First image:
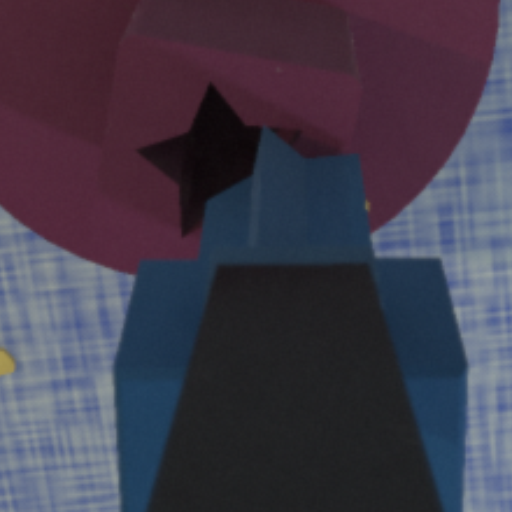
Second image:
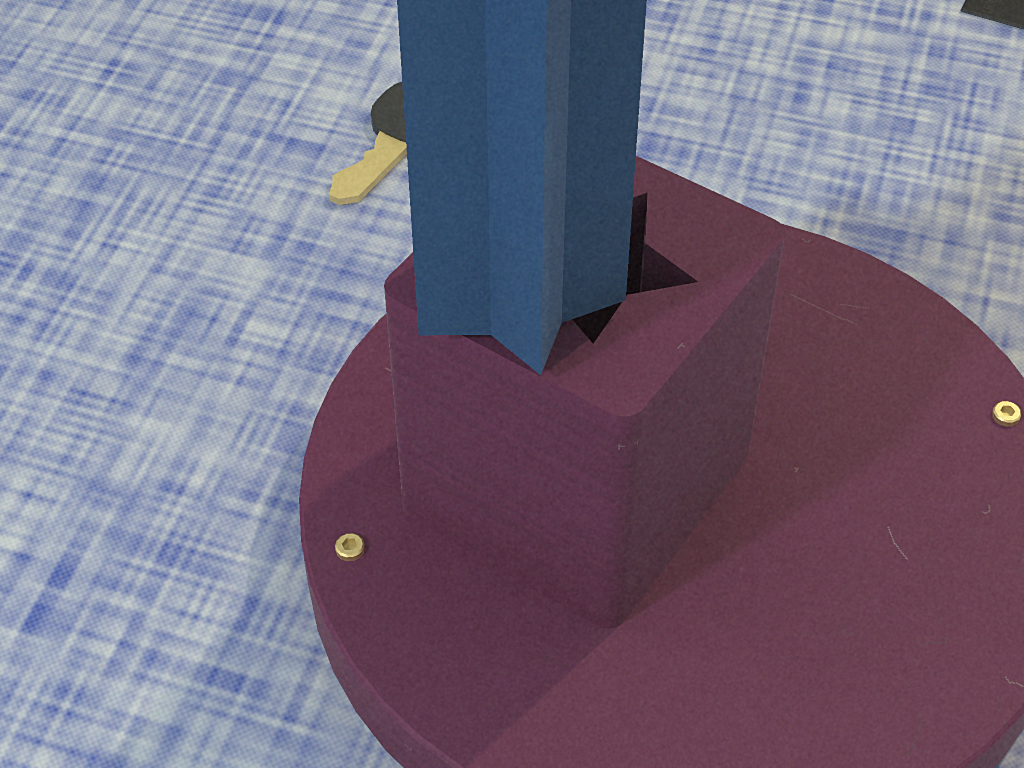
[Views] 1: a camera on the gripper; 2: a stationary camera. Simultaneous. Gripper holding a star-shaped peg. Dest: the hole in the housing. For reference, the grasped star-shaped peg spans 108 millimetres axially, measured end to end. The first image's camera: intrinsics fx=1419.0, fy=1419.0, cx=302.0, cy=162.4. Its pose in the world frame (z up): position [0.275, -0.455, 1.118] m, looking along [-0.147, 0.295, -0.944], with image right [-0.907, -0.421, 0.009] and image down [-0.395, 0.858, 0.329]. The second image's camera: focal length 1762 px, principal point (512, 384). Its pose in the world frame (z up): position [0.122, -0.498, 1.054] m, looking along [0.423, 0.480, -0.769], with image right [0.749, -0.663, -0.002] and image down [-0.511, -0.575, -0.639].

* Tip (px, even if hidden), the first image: (290, 198)
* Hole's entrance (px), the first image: (222, 166)
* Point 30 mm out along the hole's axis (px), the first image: (214, 225)
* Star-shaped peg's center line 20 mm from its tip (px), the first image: (290, 238)
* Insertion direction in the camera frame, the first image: [-0.01, -0.33, 0.94]
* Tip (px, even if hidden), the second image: (515, 298)
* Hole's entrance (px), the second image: (587, 258)
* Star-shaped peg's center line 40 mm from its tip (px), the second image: (515, 82)
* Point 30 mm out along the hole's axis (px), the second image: (594, 102)
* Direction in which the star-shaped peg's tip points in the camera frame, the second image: [0.00, 0.64, 0.77]
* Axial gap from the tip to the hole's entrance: 1.4 mm
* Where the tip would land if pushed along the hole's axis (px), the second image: (515, 304)
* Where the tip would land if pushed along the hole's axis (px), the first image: (290, 195)
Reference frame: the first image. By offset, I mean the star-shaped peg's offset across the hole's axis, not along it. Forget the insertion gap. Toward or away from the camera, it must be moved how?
Toward the camera
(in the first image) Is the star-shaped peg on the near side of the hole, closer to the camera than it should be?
No
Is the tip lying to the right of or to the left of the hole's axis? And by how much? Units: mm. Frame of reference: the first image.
Right, 13.1 mm
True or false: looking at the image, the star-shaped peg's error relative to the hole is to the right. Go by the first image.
True
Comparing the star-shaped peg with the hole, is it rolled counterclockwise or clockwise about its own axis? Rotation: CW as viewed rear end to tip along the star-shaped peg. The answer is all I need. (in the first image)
Counterclockwise
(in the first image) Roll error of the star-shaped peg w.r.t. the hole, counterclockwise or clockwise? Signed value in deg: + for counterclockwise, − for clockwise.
11
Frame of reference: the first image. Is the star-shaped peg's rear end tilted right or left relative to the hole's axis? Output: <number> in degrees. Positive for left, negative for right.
0
